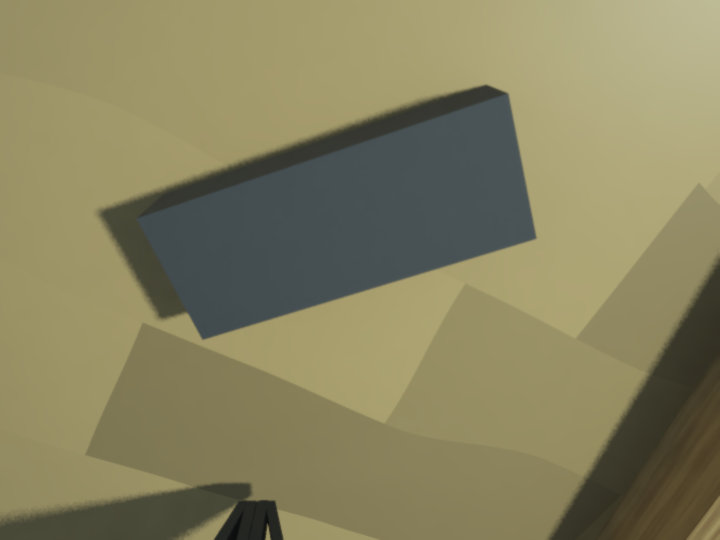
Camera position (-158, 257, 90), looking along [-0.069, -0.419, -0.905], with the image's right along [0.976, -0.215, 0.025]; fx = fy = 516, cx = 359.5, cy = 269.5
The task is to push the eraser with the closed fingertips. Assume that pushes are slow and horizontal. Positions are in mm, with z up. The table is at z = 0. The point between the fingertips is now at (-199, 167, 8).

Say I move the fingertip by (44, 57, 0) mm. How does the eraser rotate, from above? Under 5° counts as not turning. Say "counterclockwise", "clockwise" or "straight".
counterclockwise

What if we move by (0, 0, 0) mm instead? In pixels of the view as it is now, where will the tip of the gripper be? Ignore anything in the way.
(259, 506)
